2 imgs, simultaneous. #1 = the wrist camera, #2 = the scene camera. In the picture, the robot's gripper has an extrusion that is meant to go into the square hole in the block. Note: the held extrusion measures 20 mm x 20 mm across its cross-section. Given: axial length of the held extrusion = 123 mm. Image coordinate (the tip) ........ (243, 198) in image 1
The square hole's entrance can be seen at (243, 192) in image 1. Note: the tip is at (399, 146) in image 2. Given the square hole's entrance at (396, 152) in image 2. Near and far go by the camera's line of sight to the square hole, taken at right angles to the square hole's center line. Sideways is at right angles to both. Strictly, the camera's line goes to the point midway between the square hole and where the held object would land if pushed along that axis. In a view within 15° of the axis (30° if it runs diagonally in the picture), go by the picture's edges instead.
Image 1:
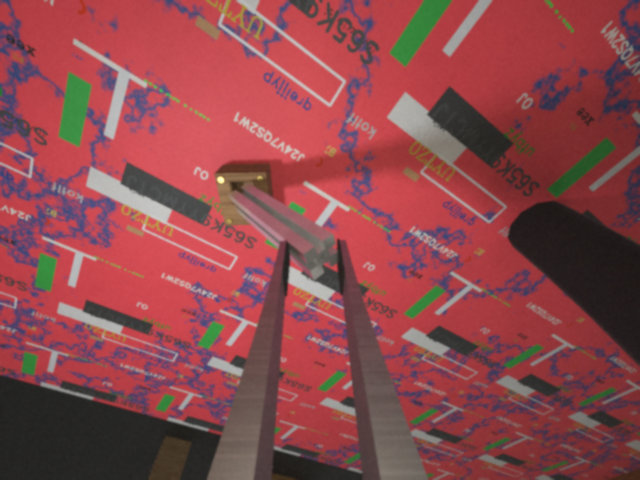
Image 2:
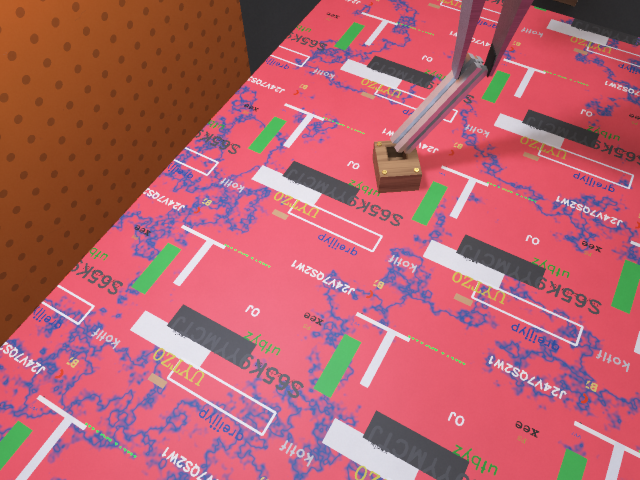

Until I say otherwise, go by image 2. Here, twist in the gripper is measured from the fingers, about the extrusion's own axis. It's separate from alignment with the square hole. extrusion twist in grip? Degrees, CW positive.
-18°
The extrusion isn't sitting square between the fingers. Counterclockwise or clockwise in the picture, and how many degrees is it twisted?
Counterclockwise, 18°
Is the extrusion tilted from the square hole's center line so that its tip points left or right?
Left
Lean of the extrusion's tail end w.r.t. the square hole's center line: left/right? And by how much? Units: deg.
Right, 30 deg
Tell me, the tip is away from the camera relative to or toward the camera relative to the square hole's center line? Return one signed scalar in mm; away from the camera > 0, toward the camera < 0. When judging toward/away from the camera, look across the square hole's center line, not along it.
-0.1
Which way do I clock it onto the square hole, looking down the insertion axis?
Clockwise
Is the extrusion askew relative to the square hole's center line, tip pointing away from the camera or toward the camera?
Toward
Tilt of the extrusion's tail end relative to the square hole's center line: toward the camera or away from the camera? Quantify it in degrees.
Away, 13 deg
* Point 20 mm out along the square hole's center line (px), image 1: (238, 201)
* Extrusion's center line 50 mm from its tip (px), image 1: (267, 215)
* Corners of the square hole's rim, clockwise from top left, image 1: (230, 182), (252, 182), (255, 202), (234, 203)
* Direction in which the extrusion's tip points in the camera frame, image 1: [-0.54, -0.37, 0.75]
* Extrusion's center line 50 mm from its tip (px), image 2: (429, 114)
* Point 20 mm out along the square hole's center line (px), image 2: (398, 139)
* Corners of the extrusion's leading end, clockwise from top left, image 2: (389, 138), (402, 140), (409, 153), (396, 152)
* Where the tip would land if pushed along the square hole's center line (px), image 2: (398, 152)
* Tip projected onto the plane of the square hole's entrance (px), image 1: (245, 193)
